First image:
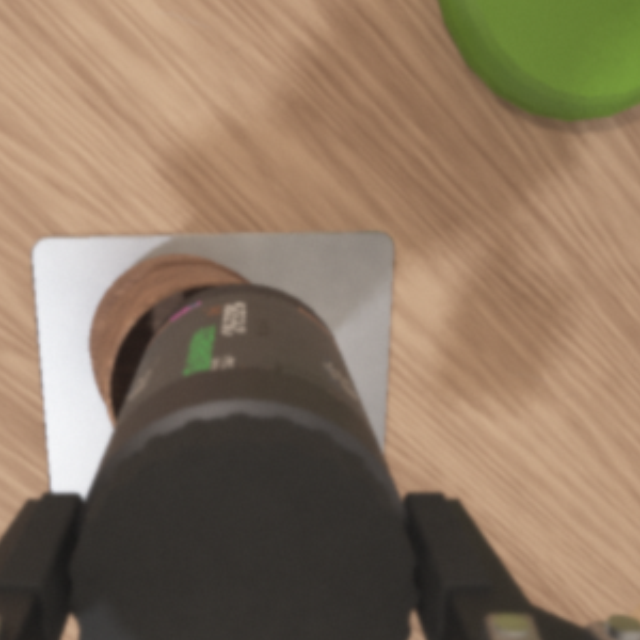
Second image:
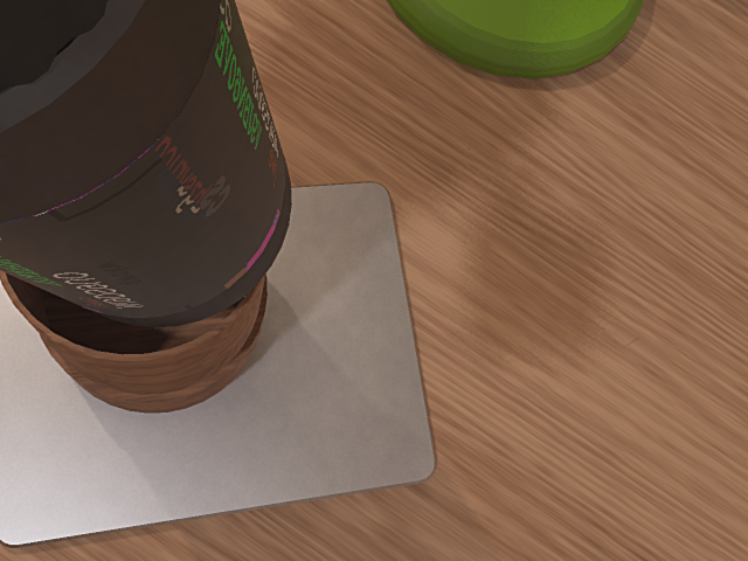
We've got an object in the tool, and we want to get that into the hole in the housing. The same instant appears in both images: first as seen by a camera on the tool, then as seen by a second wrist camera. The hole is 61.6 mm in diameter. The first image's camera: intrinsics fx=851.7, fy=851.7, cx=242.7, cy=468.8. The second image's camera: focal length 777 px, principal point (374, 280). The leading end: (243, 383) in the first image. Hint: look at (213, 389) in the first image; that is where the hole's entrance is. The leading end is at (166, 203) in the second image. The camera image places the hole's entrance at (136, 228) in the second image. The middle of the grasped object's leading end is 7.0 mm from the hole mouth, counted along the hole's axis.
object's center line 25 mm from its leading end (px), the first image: (243, 411)
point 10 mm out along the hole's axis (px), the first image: (219, 397)
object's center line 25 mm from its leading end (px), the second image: (134, 167)
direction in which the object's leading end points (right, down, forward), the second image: [0.00, 0.20, 0.98]
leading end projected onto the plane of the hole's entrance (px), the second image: (168, 214)
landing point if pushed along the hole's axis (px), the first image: (238, 378)
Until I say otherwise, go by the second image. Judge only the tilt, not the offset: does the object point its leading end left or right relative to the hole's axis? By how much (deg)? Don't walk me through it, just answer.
12.1 deg right
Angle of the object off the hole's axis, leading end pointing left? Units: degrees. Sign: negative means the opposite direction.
-12.1
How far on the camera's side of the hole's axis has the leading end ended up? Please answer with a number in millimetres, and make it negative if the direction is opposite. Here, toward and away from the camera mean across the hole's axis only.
-2.1
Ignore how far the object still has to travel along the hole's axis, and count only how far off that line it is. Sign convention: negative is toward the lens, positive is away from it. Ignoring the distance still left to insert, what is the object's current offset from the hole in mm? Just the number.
2.1
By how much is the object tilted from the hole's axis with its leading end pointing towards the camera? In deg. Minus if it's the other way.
-2.8
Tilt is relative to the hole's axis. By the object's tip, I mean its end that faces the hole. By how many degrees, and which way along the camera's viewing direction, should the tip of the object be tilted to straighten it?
2.8° toward the camera
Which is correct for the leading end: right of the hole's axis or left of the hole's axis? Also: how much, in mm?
7.9 mm right
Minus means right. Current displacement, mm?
-7.9 mm
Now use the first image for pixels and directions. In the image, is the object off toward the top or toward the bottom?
Top
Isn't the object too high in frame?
Yes
